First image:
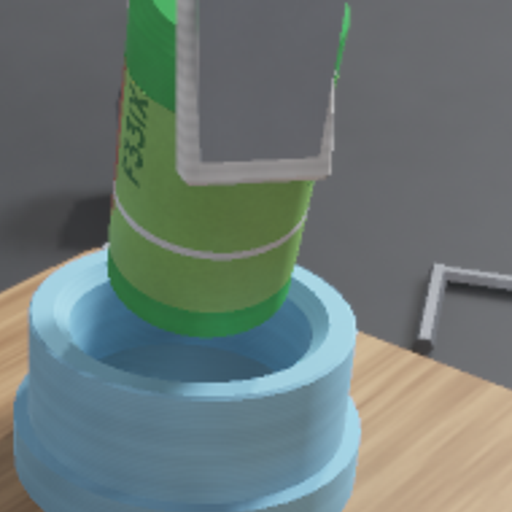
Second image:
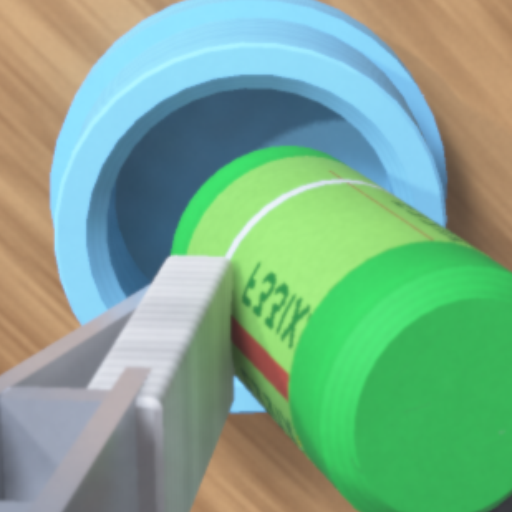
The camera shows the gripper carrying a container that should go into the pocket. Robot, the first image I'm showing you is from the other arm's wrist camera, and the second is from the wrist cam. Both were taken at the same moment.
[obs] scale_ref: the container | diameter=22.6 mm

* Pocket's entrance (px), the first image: (189,311)
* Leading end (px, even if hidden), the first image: (196,280)
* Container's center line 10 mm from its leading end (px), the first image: (205,223)
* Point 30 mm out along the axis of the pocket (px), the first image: (202,89)
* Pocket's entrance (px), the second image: (254,233)
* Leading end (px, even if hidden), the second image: (271,247)
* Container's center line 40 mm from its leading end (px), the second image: (442,393)
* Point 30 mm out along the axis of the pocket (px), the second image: (258,341)
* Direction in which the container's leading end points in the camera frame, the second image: [-0.47, -0.19, 0.86]
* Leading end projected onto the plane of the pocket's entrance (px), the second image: (270,230)
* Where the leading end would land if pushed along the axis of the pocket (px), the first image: (194,317)

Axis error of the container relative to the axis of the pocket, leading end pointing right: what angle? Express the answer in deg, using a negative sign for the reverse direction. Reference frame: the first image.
-4

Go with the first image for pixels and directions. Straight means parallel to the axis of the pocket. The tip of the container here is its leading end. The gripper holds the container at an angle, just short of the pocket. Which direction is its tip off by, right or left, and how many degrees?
Left, 4 degrees

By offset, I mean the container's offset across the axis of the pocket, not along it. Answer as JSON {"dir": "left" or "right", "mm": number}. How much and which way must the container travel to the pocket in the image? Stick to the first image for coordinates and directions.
{"dir": "left", "mm": 0.6}

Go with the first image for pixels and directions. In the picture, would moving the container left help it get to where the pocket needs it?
Yes

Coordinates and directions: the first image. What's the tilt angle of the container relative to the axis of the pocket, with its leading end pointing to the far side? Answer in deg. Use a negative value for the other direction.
19

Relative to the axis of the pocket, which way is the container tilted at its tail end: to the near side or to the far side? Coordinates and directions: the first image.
Near side

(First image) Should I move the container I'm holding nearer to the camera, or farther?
I should move it farther.

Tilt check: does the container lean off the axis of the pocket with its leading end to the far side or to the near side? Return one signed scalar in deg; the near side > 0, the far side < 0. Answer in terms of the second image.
1

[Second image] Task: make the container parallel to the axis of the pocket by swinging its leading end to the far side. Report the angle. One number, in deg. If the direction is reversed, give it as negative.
1
